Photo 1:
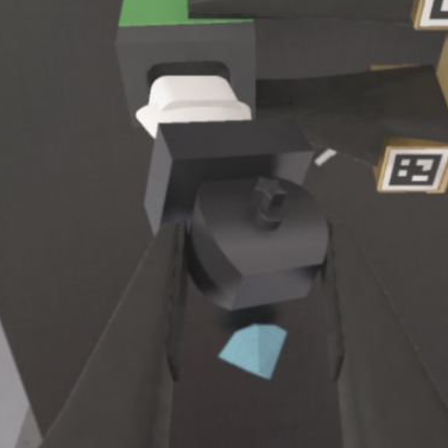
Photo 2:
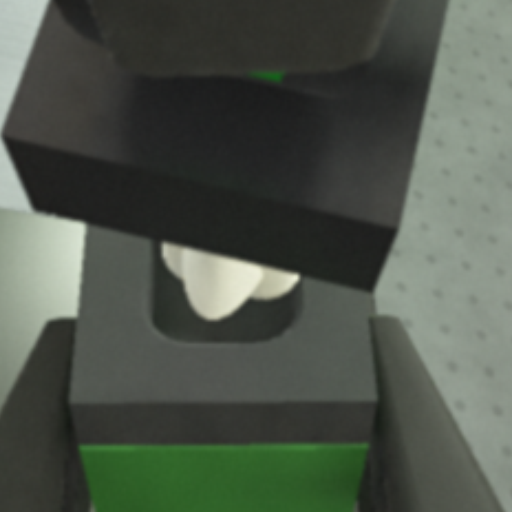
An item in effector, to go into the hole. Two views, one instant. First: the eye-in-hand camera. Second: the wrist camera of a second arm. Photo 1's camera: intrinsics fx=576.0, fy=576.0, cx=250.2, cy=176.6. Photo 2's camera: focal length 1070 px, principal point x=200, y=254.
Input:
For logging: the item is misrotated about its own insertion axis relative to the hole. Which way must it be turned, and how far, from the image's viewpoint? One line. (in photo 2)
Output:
counterclockwise 15 degrees

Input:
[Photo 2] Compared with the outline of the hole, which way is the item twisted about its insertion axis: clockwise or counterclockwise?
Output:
It's twisted clockwise.

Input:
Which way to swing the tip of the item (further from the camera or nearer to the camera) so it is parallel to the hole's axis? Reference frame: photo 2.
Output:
Nearer

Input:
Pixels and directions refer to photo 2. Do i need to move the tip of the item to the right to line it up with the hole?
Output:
No

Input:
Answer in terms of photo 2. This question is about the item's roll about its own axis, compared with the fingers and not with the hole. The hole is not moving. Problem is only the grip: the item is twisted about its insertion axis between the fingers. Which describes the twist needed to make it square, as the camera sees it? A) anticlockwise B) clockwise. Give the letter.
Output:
A
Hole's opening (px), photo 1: x=190, y=85
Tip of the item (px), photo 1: x=187, y=96
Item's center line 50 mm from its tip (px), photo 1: x=269, y=271
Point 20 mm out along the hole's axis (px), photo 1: x=188, y=144
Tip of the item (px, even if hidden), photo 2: x=249, y=194
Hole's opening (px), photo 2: x=221, y=247
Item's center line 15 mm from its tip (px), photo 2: x=253, y=107
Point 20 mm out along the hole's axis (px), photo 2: x=219, y=78
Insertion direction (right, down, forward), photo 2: [0.02, 0.61, 0.79]
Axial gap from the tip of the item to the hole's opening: 7 mm
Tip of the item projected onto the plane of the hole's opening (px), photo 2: x=247, y=245
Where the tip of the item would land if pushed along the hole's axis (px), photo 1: x=188, y=77
